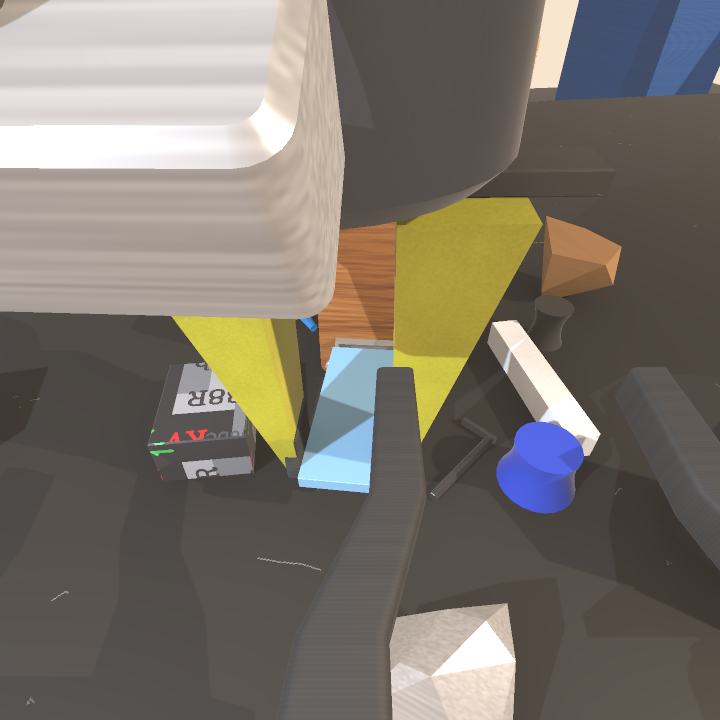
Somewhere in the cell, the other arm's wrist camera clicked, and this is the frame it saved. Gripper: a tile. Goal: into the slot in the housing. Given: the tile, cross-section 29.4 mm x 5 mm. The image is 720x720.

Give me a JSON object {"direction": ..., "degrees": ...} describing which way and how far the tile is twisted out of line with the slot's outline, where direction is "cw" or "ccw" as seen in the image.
{"direction": "ccw", "degrees": 2}
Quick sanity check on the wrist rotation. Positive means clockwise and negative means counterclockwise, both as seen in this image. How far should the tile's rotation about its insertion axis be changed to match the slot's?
2°
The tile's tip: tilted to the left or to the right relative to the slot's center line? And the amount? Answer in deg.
4 degrees right
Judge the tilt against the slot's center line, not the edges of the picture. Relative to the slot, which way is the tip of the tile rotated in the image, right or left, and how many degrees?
Right, 4 degrees
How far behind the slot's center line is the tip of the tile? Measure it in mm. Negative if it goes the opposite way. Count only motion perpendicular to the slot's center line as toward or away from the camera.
-4
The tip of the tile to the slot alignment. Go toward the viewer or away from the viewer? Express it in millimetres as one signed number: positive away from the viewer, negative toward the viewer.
+4
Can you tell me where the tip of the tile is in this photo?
(365, 352)
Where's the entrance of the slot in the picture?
(371, 351)
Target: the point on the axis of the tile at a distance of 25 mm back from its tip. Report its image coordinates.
(358, 391)
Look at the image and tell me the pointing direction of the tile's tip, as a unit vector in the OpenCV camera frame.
[0.13, -0.65, 0.75]
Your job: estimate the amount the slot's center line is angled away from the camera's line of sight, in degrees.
40
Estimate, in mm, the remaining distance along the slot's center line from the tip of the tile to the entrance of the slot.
7 mm
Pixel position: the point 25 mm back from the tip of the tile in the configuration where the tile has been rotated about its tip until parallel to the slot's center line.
(362, 391)
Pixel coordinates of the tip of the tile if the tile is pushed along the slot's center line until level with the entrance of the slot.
(365, 343)
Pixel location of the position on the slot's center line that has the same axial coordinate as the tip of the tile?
(370, 360)
